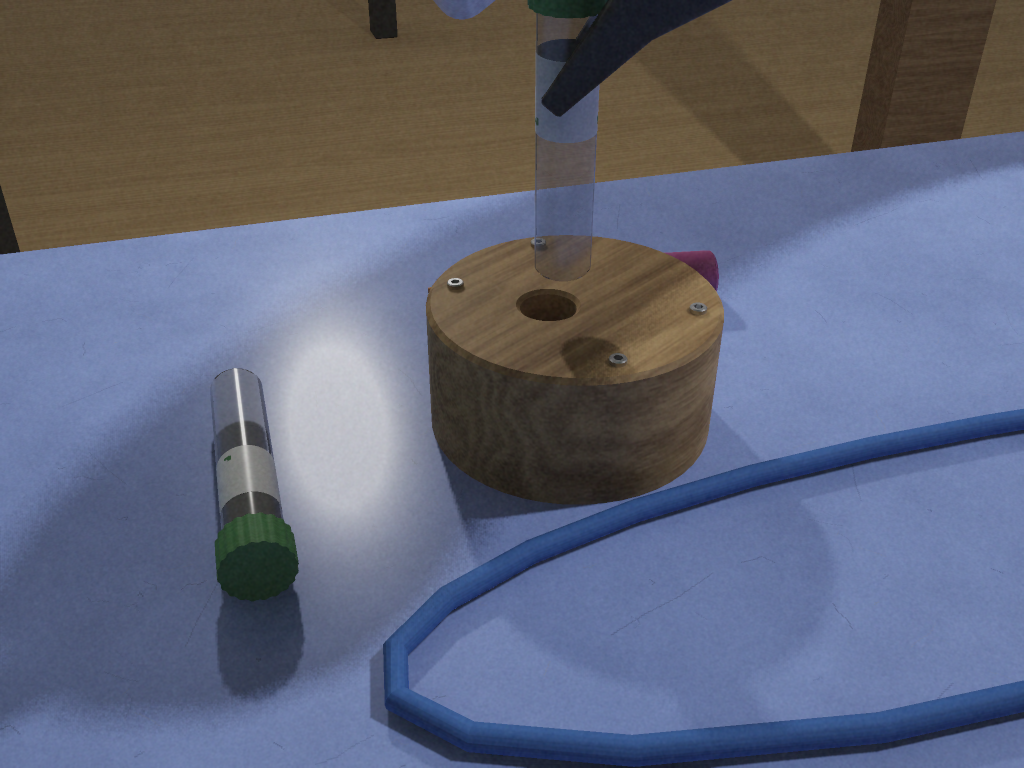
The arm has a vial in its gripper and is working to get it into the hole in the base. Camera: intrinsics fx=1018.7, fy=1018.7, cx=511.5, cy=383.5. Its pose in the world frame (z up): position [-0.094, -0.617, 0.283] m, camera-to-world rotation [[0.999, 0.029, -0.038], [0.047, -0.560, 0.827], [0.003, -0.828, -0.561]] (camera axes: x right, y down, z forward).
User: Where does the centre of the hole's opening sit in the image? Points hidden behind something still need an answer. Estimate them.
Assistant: (548, 304)
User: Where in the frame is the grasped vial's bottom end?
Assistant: (562, 267)
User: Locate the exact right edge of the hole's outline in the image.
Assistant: (576, 305)
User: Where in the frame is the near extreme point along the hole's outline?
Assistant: (547, 318)
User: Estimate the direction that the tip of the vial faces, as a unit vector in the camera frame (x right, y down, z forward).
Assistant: [0.01, 0.79, 0.62]
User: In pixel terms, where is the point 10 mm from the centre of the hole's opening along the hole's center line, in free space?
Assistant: (549, 273)
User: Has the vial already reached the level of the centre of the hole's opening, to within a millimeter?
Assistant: no
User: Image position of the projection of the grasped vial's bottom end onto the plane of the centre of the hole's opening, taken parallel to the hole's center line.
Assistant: (561, 310)
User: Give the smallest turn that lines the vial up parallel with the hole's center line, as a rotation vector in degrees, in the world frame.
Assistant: [-4, 0, 0]
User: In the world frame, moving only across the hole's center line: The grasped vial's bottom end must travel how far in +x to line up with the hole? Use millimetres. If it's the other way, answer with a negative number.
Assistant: -3.7
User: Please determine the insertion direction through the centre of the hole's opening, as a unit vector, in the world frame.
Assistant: [0.00, 0.00, -1.00]
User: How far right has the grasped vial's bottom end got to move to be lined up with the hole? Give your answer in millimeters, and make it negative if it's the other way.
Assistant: -3.7
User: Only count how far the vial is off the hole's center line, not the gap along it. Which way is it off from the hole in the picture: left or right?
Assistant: Right
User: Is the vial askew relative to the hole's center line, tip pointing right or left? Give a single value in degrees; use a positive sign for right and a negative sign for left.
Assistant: 0
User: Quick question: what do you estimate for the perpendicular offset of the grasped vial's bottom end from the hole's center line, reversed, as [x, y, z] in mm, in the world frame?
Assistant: [-3.7, 3.2, 0.0]
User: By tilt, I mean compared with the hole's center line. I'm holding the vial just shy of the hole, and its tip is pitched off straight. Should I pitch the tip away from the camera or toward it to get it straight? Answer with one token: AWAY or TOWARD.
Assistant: TOWARD
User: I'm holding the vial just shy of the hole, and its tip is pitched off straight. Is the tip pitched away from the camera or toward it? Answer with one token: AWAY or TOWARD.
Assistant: AWAY
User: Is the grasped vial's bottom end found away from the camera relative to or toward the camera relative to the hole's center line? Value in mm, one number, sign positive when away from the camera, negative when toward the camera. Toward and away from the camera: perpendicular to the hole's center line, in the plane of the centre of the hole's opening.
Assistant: -3.2
